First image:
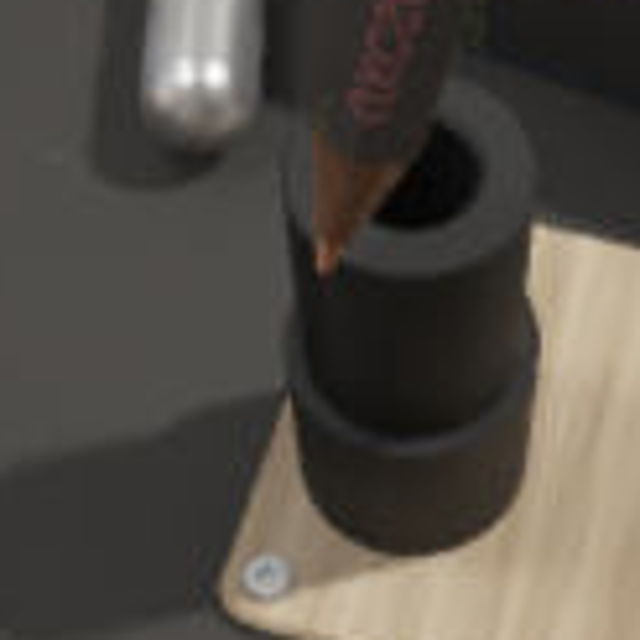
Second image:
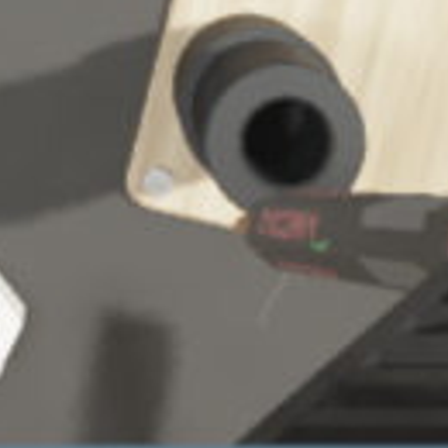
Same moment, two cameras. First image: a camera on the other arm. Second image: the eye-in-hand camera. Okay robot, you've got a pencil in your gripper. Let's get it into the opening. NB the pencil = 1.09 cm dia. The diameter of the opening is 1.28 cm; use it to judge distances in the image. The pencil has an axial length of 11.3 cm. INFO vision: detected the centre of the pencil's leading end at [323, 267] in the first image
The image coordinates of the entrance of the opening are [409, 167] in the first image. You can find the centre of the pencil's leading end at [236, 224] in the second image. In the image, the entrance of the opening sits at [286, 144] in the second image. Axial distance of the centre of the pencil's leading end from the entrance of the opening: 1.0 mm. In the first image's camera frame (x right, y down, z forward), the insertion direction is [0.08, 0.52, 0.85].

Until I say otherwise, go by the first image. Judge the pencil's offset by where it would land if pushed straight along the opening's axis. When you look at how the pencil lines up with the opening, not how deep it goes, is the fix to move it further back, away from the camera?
Yes

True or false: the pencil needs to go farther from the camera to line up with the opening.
True

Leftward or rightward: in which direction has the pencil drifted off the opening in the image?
Leftward

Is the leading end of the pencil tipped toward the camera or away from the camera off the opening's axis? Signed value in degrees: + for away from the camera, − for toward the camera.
-10

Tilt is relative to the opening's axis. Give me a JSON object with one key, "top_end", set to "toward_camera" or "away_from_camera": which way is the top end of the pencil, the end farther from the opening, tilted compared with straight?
{"top_end": "away_from_camera"}

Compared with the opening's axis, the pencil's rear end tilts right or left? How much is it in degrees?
Right, 15°
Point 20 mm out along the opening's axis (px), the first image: [406, 28]
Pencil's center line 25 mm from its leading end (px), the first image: [389, 58]
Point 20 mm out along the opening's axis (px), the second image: [304, 170]
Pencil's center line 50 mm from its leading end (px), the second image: [380, 238]
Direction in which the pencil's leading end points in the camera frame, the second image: [-0.46, -0.06, 0.89]
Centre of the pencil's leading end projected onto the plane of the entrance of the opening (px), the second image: [236, 222]
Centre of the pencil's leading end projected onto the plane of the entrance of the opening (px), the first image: [324, 274]

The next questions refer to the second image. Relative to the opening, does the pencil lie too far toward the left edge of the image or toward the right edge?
It lies too far toward the left edge.

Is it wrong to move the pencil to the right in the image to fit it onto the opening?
No

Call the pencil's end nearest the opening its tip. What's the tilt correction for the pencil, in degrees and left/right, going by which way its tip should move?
15° right
